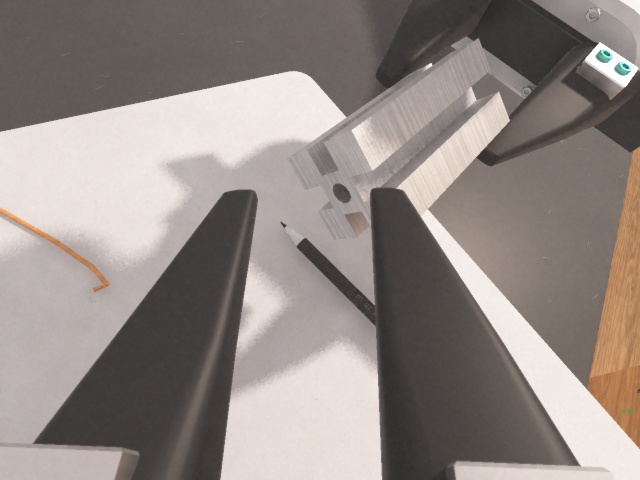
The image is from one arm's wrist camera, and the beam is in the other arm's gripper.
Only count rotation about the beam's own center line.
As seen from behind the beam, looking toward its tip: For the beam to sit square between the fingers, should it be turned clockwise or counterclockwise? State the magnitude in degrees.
clockwise, 32.0°
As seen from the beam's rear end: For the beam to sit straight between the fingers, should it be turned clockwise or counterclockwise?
clockwise
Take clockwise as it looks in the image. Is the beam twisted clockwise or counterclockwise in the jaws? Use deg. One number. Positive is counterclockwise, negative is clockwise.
-32.0
